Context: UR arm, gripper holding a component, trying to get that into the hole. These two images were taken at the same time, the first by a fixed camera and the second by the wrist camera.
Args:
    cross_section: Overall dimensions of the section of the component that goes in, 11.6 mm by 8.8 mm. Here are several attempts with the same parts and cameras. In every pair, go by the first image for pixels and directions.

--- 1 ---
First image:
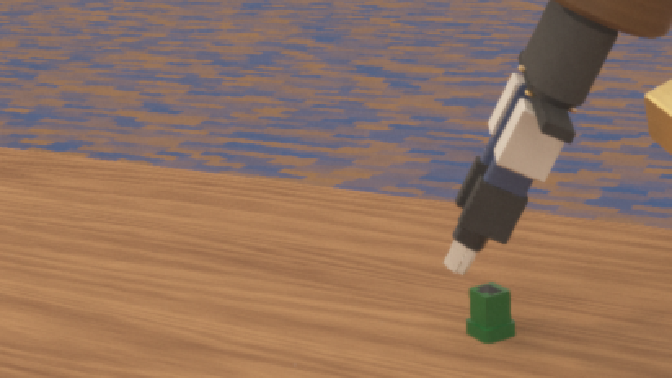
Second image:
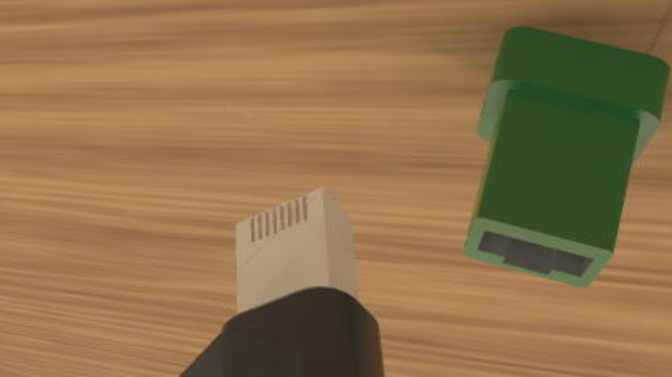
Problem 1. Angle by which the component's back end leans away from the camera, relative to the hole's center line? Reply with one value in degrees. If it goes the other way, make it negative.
-5
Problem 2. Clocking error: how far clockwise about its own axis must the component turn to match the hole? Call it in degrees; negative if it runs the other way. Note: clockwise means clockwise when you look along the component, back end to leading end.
33
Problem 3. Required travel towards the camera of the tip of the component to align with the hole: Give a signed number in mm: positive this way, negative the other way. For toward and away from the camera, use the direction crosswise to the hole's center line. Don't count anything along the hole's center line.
22.1
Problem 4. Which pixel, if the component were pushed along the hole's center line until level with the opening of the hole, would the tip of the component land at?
[455, 273]
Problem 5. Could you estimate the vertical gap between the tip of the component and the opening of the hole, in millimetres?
3.0 mm

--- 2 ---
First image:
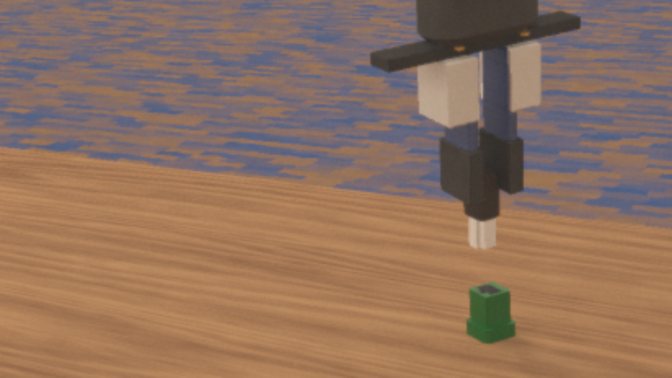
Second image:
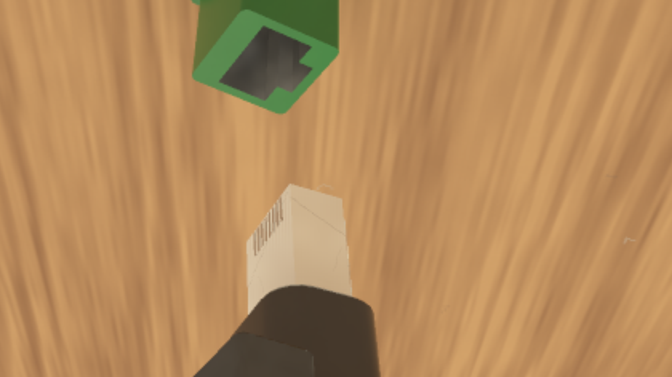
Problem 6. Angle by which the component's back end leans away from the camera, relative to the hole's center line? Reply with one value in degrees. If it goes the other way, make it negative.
-5
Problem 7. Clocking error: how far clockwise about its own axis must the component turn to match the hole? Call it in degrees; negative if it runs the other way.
4
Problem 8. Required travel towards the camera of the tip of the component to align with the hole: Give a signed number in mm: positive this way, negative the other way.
-3.7
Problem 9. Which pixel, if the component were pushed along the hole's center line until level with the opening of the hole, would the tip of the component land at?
[484, 292]
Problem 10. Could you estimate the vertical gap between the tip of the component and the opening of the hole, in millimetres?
24.2 mm

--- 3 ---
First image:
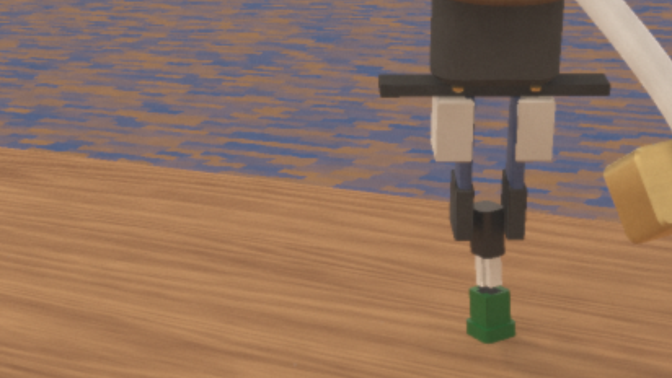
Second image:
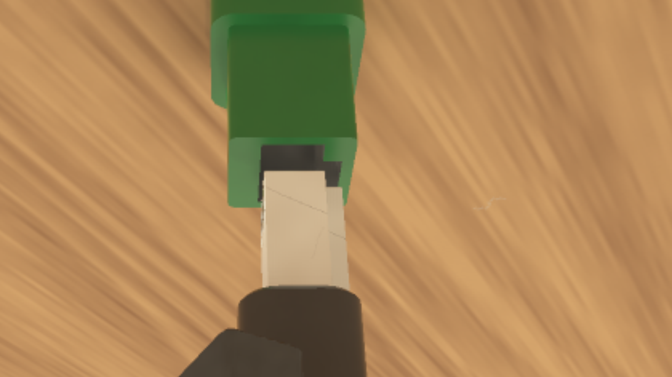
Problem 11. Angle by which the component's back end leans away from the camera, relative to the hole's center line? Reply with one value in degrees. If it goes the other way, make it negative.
0
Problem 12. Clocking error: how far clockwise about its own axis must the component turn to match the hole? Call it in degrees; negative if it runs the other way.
0
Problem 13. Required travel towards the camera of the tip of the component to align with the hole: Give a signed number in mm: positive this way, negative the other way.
-0.1
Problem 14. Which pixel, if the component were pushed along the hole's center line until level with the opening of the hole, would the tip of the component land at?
[489, 289]
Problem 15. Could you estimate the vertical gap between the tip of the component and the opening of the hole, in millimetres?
3.2 mm

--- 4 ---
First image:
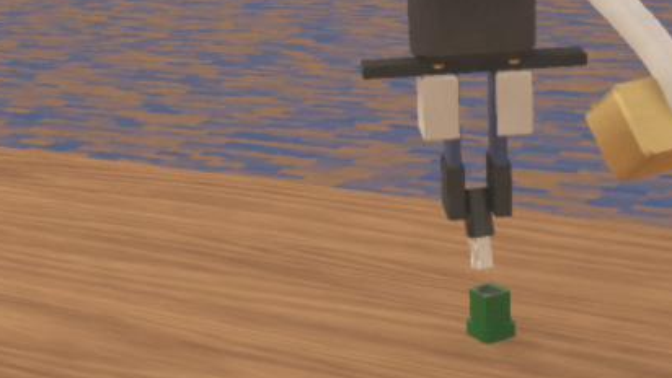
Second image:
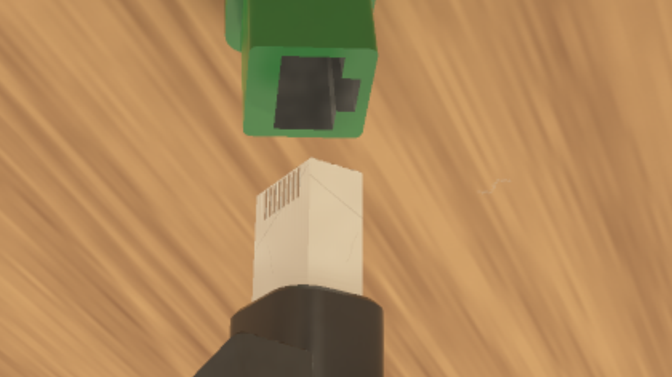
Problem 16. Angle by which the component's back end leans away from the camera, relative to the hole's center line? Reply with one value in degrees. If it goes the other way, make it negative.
13
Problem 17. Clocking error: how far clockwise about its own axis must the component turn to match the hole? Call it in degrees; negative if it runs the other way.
-26
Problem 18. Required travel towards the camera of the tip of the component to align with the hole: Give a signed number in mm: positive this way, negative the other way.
2.9
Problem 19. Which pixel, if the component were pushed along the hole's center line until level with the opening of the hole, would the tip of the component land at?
[485, 287]
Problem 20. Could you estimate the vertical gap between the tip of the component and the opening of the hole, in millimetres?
10.3 mm
